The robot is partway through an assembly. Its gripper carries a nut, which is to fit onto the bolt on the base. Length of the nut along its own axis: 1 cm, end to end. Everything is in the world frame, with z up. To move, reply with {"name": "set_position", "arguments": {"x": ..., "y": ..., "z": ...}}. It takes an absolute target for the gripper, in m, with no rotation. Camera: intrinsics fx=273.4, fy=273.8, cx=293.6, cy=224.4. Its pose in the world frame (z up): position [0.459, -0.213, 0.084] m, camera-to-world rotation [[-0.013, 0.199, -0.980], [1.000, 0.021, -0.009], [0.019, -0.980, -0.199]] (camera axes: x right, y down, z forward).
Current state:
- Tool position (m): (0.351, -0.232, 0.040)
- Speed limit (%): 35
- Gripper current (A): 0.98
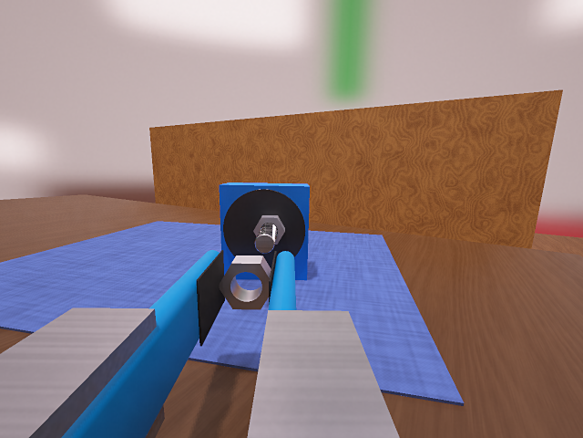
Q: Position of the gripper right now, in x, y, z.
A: (0.351, -0.232, 0.040)

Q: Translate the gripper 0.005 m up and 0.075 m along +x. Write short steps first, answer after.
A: Now at (0.351, -0.232, 0.040)
Move by (0.075, 0.000, 0.005)
x: 0.351 + 0.075 = 0.426
y: -0.232 + 0.000 = -0.232
z: 0.040 + 0.005 = 0.045
So: {"name": "set_position", "arguments": {"x": 0.426, "y": -0.232, "z": 0.045}}

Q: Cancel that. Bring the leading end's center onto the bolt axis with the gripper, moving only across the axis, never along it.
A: {"name": "set_position", "arguments": {"x": 0.351, "y": -0.230, "z": 0.043}}

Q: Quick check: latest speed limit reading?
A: 35%
